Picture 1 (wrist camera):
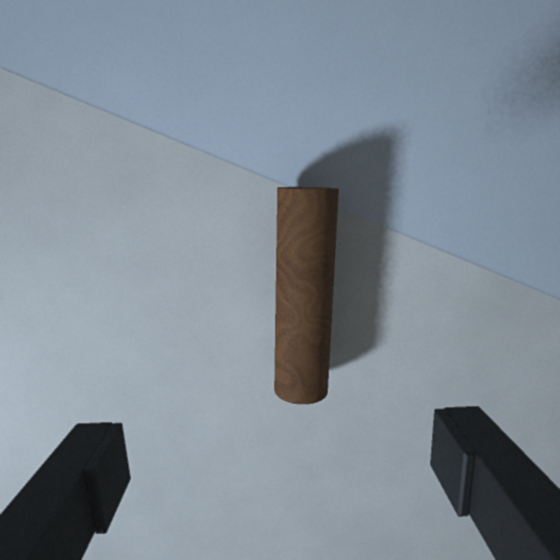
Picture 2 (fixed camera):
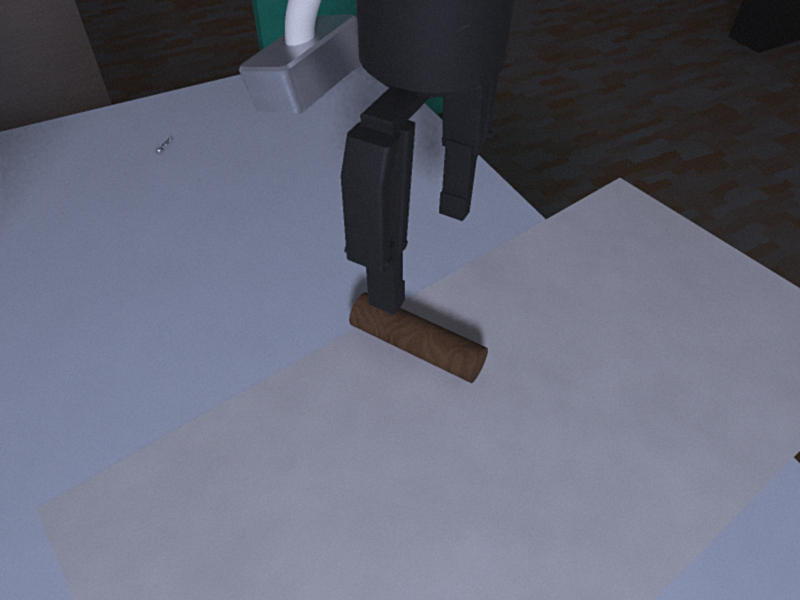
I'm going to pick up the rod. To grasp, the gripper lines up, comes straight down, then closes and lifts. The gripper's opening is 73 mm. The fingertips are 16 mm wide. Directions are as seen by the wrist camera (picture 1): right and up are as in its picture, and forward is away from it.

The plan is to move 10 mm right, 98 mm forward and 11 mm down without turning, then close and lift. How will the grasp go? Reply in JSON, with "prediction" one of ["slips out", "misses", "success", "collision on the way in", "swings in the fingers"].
{"prediction": "success"}

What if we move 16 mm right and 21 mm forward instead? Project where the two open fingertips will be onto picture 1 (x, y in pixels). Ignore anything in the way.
(210, 420) and (459, 409)

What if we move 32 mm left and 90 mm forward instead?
(131, 368) and (289, 361)

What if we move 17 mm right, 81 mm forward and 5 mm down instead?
(234, 385) and (401, 377)
